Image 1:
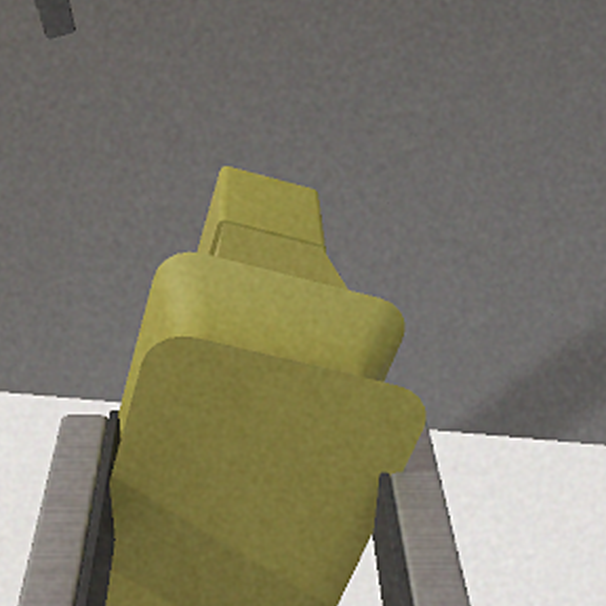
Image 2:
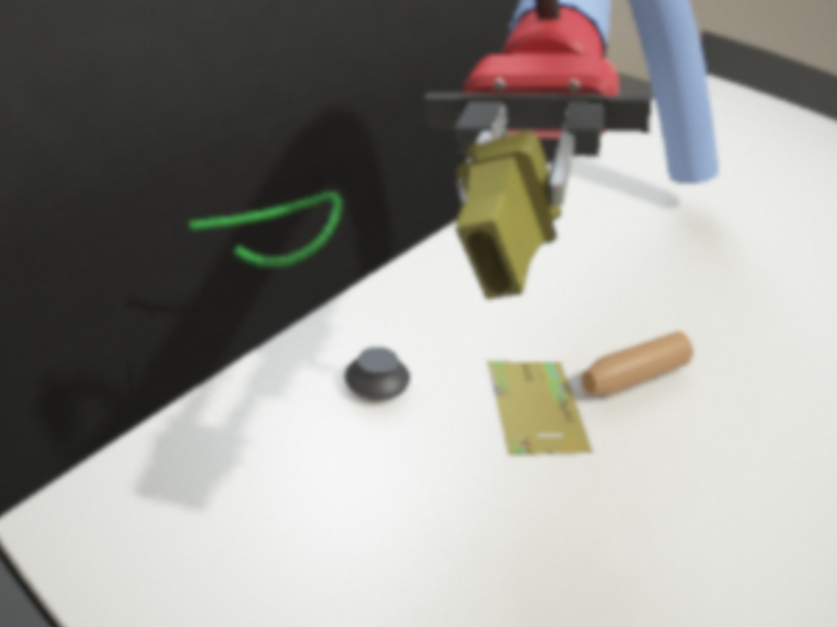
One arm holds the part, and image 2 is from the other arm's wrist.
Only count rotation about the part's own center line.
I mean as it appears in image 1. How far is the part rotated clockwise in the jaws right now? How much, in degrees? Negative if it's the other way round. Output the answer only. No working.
15.8
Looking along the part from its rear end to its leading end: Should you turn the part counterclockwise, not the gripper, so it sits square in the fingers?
Yes
